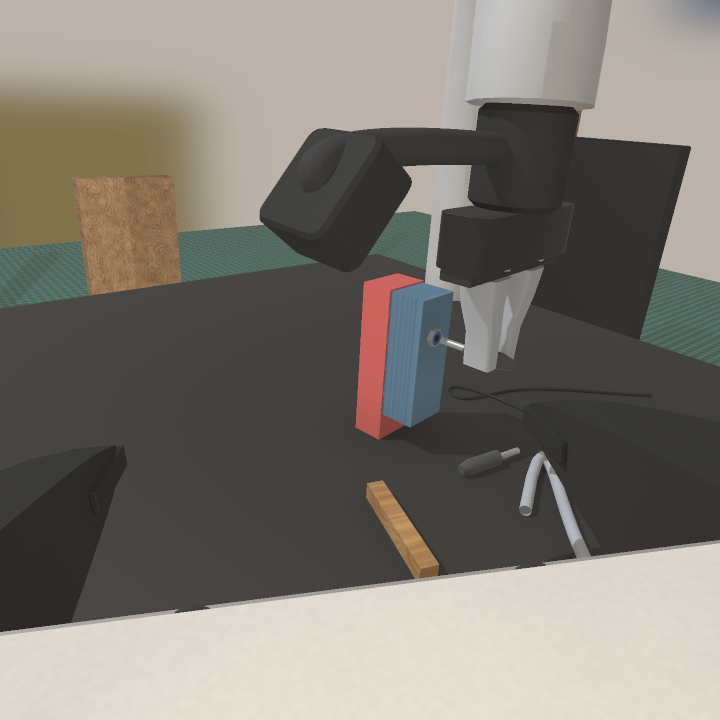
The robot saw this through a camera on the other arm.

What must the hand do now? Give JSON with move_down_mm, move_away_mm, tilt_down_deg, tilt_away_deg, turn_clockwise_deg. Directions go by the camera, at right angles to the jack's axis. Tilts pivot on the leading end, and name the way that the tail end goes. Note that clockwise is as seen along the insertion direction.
{"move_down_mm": 0.0, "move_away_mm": -0.2, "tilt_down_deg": 0, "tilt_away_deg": 0, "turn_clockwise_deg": 0}

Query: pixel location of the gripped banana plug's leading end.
x=441, y=339

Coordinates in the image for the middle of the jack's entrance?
x=436, y=338

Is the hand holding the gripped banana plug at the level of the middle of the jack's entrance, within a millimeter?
No

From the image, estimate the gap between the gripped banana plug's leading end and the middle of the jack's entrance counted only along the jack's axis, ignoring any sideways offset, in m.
0.0029 m

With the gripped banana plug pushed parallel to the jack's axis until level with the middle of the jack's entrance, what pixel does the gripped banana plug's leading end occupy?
x=437, y=338
